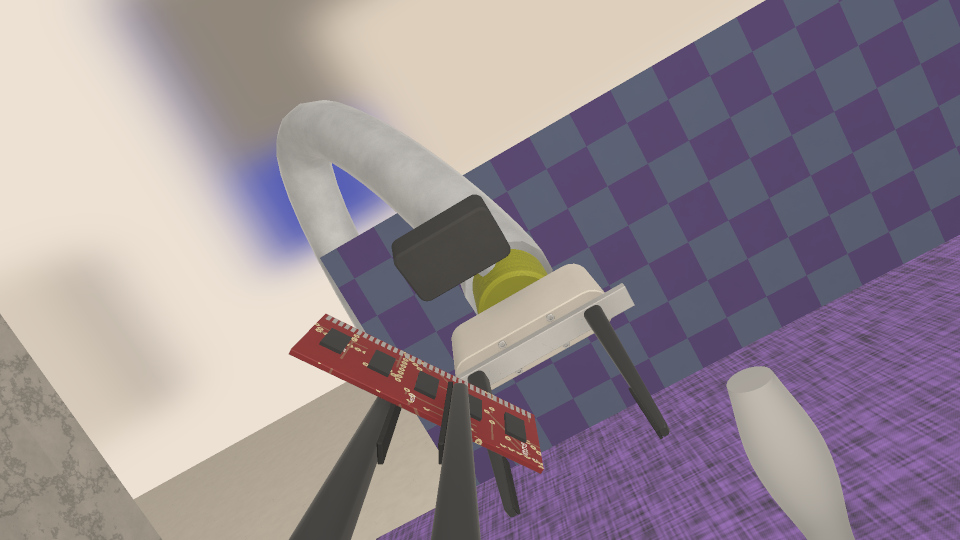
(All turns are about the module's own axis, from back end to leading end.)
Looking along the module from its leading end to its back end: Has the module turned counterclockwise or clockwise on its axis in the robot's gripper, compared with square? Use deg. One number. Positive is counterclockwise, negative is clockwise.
28

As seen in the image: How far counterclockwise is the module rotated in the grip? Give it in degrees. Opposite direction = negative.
-28

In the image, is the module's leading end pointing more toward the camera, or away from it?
away
